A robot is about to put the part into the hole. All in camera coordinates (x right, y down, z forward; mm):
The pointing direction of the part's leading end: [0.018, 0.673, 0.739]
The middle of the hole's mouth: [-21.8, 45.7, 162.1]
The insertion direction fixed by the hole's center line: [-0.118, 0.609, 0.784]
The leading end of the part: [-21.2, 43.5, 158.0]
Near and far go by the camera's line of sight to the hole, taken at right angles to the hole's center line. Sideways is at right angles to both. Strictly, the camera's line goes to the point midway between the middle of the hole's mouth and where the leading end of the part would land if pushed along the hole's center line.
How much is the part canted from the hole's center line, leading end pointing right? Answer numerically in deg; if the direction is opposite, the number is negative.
8
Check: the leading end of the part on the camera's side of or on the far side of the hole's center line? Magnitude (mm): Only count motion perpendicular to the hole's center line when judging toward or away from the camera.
camera's side, 0.7 mm
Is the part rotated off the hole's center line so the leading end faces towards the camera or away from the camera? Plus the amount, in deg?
towards, 5°
